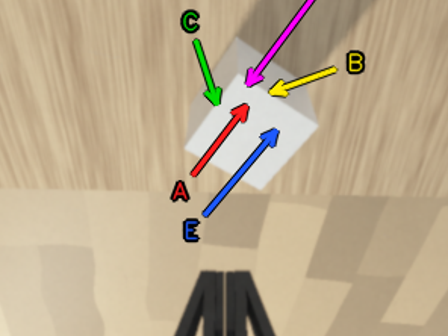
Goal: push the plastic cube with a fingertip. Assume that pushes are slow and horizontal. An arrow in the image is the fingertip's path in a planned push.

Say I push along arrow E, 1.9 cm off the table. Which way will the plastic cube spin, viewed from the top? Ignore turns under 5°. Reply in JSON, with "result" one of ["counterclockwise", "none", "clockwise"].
{"result": "counterclockwise"}
